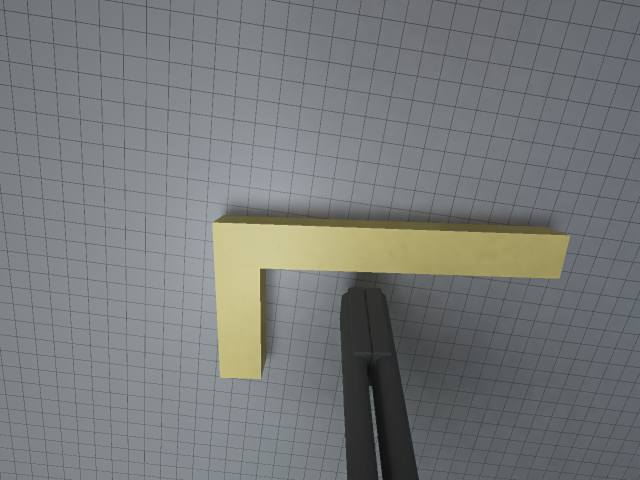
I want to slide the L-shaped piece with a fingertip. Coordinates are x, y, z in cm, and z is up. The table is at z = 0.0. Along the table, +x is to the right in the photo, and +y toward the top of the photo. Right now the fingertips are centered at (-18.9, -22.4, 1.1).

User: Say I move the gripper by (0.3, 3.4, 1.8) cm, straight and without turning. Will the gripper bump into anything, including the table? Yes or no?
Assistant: No
